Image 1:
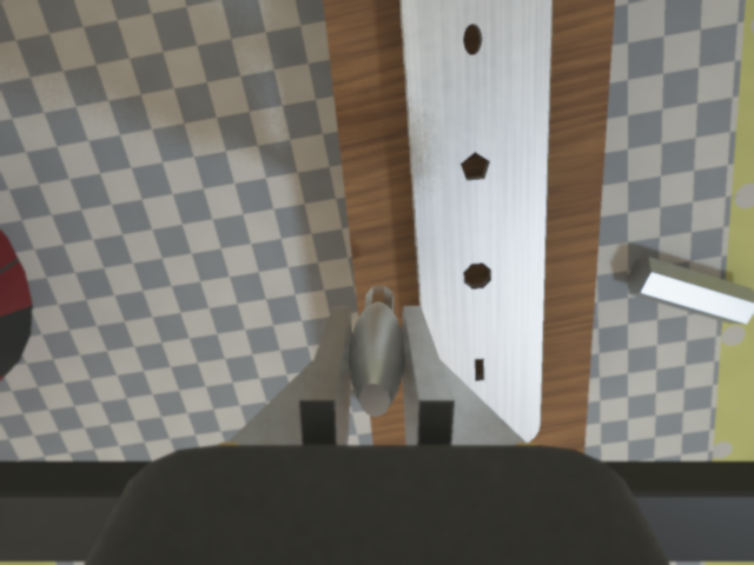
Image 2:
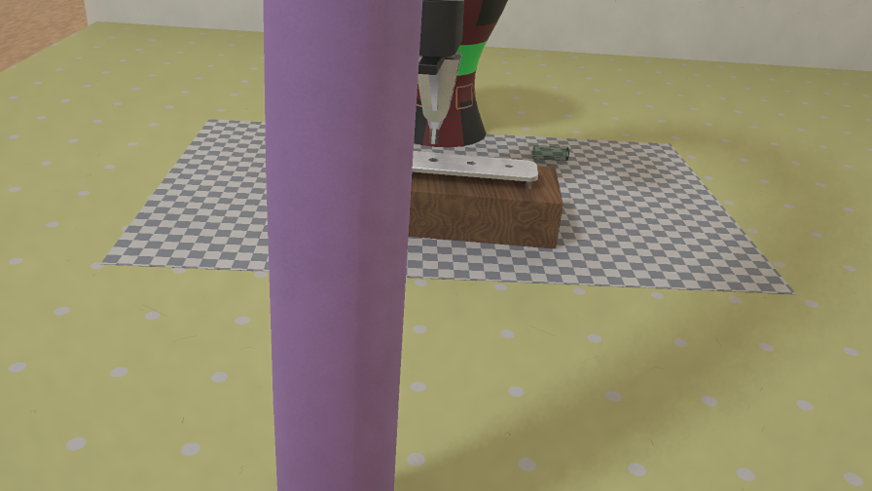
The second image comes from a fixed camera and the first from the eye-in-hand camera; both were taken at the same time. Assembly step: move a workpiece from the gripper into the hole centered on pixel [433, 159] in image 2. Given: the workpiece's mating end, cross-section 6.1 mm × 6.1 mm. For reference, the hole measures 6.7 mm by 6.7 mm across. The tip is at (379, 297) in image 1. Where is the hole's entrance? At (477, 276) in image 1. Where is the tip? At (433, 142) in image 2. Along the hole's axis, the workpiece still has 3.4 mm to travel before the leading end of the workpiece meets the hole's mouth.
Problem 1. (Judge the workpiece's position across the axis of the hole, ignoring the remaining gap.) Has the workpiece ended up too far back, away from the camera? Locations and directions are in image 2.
Yes
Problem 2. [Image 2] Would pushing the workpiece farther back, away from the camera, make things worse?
Yes
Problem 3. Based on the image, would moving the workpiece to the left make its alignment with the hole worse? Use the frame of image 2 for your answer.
Yes
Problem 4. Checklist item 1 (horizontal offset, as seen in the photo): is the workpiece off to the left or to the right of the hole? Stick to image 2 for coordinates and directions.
Left
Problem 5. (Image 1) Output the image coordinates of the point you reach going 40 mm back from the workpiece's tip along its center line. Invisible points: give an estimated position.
(375, 391)
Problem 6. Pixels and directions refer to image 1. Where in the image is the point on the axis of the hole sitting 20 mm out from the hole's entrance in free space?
(493, 313)
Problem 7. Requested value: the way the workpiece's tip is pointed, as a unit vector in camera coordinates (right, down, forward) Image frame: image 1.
[0.03, -0.36, 0.93]
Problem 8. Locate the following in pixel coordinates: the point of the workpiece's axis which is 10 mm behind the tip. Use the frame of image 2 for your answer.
(434, 129)
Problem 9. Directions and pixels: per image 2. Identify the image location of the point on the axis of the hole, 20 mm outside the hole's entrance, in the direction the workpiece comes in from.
(435, 131)
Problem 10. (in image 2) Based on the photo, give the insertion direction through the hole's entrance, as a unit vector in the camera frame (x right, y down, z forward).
[-0.06, 0.87, 0.48]
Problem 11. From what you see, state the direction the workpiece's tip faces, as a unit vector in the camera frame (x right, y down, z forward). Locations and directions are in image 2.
[-0.09, 0.88, 0.46]
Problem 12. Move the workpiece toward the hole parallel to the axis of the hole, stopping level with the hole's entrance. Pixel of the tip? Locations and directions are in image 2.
(432, 147)
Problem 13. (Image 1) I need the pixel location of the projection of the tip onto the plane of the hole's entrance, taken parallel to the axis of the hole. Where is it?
(379, 291)
